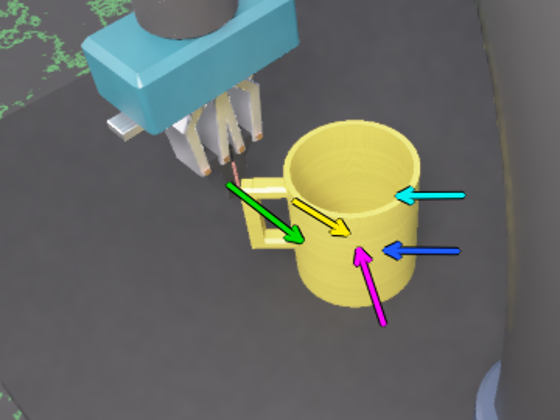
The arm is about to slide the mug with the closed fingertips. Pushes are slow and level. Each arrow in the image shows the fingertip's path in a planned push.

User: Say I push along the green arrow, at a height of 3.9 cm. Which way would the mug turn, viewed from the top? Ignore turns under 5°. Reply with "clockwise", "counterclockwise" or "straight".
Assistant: counterclockwise
